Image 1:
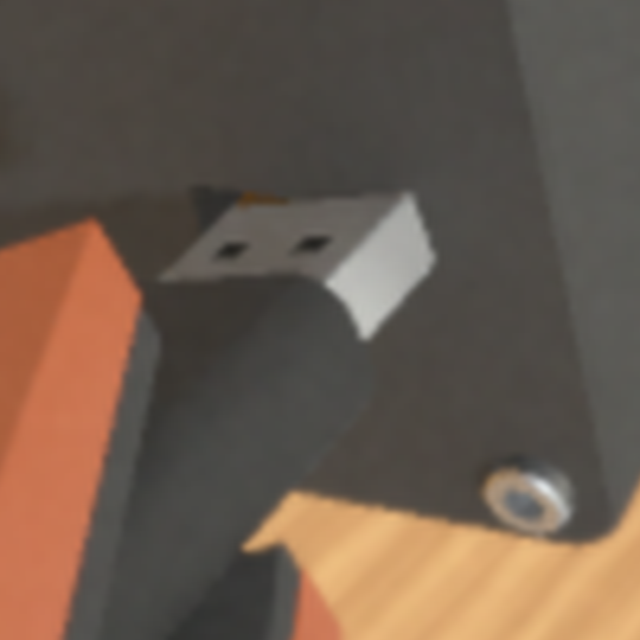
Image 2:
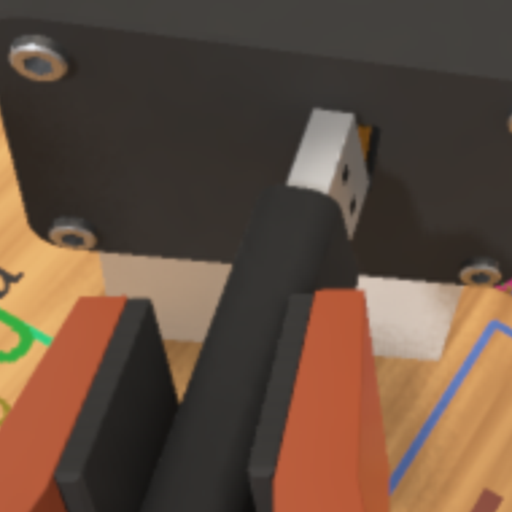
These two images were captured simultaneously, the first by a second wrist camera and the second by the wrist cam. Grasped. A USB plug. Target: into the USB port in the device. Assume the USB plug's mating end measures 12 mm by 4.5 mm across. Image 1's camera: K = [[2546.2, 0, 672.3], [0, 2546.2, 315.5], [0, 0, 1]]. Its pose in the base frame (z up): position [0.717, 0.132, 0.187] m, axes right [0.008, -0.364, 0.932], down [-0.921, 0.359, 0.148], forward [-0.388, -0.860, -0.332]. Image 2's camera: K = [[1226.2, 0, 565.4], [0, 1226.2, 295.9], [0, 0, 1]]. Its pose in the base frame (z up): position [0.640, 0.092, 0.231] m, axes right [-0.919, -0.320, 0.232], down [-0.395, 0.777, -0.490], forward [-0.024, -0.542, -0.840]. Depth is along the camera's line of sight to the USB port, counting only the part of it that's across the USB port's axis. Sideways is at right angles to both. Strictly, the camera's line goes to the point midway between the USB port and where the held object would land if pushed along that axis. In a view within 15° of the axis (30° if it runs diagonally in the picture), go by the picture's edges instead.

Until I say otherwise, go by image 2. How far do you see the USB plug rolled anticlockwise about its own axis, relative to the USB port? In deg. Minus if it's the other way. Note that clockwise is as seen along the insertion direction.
13

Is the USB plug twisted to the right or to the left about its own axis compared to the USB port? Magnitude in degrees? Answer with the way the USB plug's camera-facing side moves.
13° left

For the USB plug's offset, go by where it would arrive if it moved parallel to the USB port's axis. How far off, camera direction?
3 mm too close to the camera.

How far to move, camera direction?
3 mm away from the camera.

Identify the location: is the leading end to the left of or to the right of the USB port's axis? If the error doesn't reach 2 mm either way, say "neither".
neither

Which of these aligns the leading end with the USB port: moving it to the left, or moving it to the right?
Right
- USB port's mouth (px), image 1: (295, 233)
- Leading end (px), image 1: (333, 233)
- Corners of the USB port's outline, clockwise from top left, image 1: (185, 183), (386, 213), (405, 284), (208, 252)
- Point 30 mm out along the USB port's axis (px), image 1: (25, 628)
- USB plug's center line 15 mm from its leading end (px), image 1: (197, 375)
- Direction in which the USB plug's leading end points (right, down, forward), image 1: [0.36, -0.51, 0.78]
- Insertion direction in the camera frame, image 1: [0.34, -0.67, 0.66]
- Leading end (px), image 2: (342, 146)
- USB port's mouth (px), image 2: (351, 158)
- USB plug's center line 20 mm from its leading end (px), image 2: (290, 300)
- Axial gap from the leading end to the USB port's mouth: 1 mm
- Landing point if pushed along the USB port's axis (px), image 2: (342, 140)
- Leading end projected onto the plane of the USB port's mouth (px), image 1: (339, 224)

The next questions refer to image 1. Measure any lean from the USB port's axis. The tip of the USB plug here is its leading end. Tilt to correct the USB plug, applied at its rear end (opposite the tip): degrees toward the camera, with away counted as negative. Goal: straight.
-9°

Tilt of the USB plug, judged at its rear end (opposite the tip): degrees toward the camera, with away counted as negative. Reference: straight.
9°

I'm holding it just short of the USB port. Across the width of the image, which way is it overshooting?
To the right.

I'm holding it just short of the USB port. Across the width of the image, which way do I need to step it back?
To the left.
